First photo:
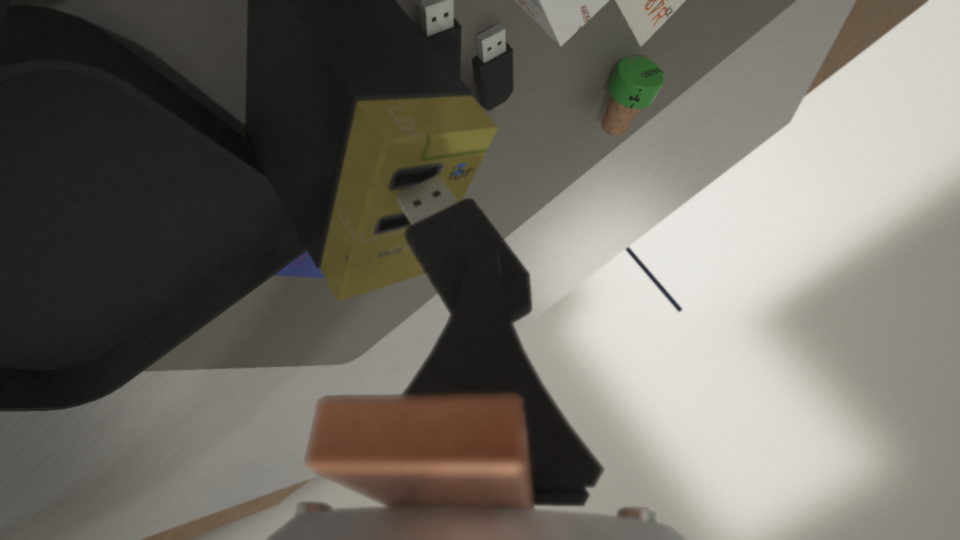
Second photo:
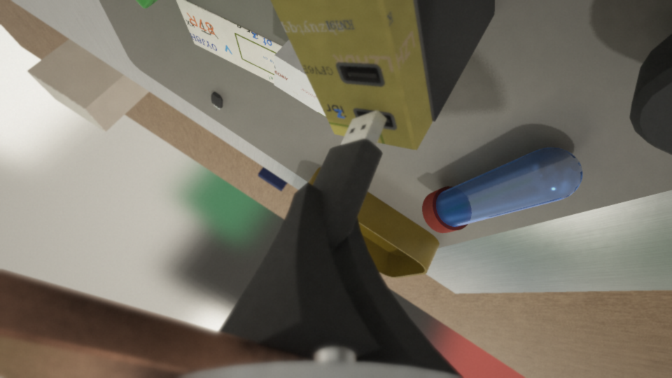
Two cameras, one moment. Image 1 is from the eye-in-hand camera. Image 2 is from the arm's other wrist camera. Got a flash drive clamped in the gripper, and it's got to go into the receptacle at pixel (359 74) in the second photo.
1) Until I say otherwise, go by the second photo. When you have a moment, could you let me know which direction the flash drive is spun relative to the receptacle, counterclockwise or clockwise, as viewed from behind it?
Counterclockwise
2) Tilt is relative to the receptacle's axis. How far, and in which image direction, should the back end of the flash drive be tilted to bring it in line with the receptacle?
9° to the left
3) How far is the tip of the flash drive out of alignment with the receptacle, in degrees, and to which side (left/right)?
9 degrees, left
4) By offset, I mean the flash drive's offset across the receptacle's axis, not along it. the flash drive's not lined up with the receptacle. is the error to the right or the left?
to the right
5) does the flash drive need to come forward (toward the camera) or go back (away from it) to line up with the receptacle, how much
forward, 11.1 mm
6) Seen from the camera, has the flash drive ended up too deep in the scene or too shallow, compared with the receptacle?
Too deep
